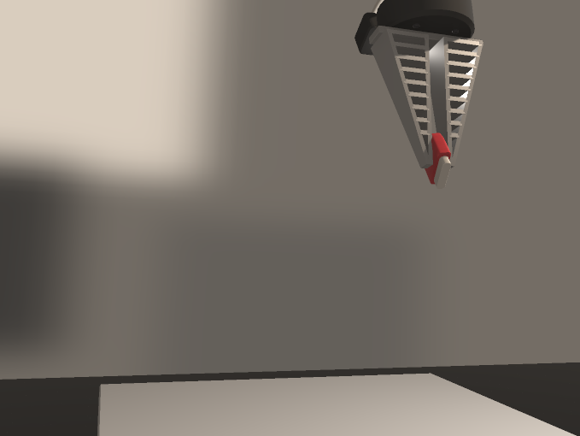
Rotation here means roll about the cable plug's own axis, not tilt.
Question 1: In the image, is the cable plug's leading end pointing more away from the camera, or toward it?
Toward

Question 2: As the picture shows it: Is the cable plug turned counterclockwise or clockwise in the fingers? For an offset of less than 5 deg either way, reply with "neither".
Counterclockwise
